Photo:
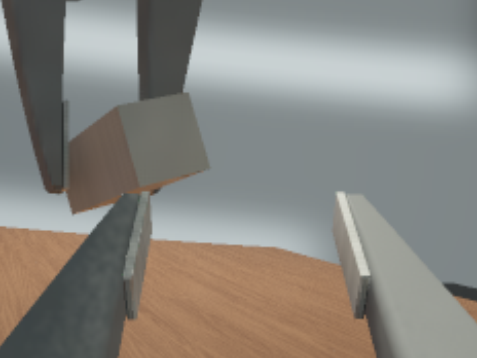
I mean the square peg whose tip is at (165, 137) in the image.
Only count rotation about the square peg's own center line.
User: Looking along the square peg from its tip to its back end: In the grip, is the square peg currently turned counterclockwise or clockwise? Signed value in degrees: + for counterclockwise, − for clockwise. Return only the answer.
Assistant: +15
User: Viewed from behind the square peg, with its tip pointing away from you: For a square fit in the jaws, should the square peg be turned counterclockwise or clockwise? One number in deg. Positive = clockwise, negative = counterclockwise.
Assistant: -15
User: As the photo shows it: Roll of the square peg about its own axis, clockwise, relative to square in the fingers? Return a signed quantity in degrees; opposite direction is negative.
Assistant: -15
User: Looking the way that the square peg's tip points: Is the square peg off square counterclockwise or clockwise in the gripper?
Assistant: Clockwise
